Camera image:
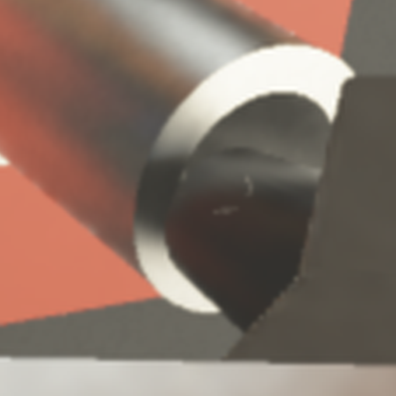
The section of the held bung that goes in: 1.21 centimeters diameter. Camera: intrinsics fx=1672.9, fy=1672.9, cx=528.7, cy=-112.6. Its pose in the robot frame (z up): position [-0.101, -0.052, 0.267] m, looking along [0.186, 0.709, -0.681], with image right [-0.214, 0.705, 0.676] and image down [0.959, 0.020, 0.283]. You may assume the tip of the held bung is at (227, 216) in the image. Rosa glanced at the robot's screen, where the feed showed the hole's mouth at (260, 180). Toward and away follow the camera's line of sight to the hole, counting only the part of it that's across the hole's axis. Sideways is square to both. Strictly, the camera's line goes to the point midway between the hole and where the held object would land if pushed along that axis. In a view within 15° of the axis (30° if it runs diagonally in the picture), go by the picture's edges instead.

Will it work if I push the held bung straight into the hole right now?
Not yet. Tilt the held bung's tail end 4° down in the image and 5° away from the camera, pivoting on its tip. Move the held bung 3.1 mm up in the image and 2.4 mm away from the camera. Then slide it straight in.
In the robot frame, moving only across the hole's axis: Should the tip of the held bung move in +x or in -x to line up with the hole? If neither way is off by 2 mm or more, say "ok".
ok
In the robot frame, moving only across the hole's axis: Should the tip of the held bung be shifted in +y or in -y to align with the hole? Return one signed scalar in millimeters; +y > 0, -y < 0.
3.7
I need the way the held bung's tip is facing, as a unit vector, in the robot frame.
[0.11, 0.03, -0.99]
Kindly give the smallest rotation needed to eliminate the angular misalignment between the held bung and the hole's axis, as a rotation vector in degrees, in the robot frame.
[-2, 6, 0]
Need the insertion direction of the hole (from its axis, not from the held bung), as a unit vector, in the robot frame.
[0.00, 0.00, -1.00]
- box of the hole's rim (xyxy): [176, 90, 337, 269]
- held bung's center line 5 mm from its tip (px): (271, 242)
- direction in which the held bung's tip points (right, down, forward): [-0.67, -0.18, 0.72]
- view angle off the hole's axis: 44°
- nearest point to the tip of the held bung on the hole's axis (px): (278, 193)
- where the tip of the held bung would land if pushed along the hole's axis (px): (209, 203)
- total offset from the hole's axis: 3.9 mm
